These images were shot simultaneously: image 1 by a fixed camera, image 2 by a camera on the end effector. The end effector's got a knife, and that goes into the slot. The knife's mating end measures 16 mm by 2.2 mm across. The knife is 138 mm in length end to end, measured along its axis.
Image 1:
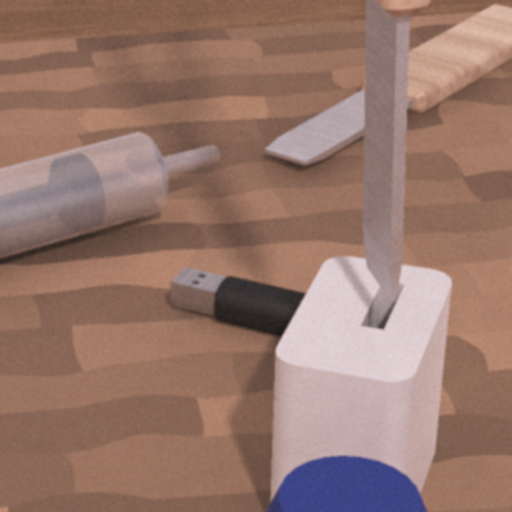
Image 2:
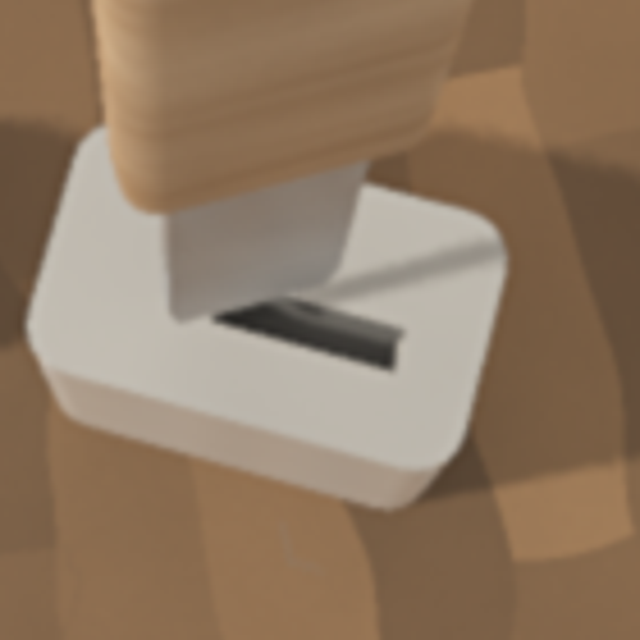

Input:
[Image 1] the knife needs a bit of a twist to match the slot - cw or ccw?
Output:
cw
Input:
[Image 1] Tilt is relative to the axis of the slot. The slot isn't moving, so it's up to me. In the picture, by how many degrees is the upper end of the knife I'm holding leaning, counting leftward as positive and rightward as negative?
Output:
2°
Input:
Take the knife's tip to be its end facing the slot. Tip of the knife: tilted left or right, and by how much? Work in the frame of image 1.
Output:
Right by 2°
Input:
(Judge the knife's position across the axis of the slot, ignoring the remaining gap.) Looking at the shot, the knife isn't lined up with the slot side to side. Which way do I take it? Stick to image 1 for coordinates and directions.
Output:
Right
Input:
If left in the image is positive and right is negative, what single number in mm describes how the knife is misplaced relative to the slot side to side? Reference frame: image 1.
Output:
+0.7 mm
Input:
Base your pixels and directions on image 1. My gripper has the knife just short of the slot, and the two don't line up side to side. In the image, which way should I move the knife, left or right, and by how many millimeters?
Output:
Right, 0.7 mm
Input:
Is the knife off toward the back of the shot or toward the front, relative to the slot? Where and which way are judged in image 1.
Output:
Toward the front
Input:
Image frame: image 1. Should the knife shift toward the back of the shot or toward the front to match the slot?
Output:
Toward the back
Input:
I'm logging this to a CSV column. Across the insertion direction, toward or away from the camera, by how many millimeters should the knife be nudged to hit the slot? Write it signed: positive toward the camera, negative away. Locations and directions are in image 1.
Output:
-5.8
